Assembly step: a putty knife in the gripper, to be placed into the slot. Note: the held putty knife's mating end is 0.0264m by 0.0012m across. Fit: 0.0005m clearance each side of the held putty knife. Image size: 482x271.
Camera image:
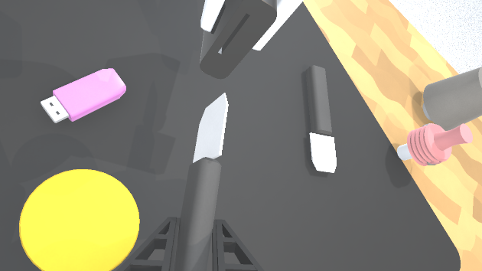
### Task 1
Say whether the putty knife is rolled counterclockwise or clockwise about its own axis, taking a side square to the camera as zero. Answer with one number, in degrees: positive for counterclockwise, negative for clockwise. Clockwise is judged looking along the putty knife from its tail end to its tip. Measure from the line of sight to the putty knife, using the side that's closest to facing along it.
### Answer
-26

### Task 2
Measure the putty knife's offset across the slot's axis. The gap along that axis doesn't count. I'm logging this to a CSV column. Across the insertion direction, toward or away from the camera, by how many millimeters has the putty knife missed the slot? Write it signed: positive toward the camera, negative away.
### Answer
-9.5

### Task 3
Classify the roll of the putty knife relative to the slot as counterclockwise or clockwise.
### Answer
Clockwise

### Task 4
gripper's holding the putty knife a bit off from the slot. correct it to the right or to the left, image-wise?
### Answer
to the right

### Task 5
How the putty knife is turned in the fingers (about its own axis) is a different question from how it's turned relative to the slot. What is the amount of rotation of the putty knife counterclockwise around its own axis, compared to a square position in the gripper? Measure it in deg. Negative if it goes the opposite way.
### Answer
-27

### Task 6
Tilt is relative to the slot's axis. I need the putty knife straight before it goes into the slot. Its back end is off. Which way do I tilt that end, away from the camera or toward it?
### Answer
Toward the camera.

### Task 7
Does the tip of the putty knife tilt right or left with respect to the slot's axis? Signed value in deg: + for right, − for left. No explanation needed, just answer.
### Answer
3

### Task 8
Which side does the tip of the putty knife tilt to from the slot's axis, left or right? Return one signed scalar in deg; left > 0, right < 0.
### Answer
-3
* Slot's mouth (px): (232, 35)
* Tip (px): (214, 101)
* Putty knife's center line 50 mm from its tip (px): (199, 197)
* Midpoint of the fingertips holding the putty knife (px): (196, 221)
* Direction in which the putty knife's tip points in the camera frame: [0.15, -0.95, 0.28]
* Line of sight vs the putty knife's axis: 58°
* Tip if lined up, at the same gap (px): (228, 88)
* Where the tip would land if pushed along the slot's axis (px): (219, 49)
